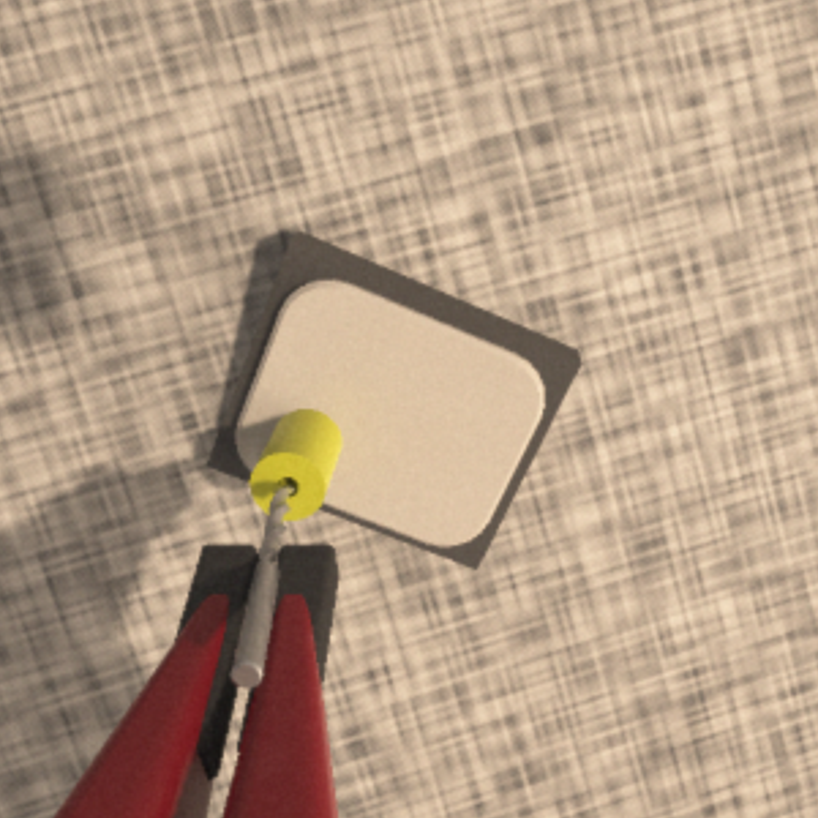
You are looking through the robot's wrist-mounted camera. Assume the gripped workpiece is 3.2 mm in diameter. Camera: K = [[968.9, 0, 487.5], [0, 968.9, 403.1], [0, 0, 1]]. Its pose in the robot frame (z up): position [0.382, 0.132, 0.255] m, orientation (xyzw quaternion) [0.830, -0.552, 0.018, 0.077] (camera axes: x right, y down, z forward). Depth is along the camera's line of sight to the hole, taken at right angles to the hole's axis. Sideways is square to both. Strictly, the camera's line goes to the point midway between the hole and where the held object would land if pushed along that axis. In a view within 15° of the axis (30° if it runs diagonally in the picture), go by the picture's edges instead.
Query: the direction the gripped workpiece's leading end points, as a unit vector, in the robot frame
[0.14, 0.08, -0.99]

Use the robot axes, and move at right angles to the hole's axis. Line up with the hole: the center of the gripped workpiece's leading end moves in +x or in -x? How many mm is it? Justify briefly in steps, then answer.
Move right ≈ 0.4 mm, along [-0.02, -1.00, -0.01]
Move away from the camera ≈ 0.3 mm, along [-0.96, 0.02, -0.29]
x: 0.4 × -0.02 + 0.3 × -0.96 = -0.3 mm
Final answer: 0.3 mm -x

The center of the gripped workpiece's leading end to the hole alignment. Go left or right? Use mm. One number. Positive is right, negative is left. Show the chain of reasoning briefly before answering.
Leading end at (283, 489), hole at (287, 487)
Gap along the axis ≈ 1.6 mm
Pushed straight in, it lands at (285, 484)
Its miss has a component of 2.8 px left
Scale that way ≈ 6.41 px/mm
Offset = 2.8 / 6.41 = 0.4 mm
Final answer: 0.4

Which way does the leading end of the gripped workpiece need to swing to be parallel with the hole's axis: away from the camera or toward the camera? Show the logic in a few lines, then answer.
If it were straight, the gripped workpiece would be seen about 29° from end-on
It's seen about 21° from end-on
Its tail end leans 29 - 21 = 8° toward the camera, so its leading end points away from the camera
Final answer: Toward

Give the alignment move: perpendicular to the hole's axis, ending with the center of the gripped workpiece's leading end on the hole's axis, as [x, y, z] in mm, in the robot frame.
[-0.3, -0.4, -0.1]
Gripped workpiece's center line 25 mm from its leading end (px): (270, 555)
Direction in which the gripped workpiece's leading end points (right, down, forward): [-0.13, -0.26, 0.96]
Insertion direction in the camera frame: [0.00, -0.37, 0.93]
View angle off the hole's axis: 29 degrees
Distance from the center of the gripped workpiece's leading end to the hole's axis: 0.5 mm
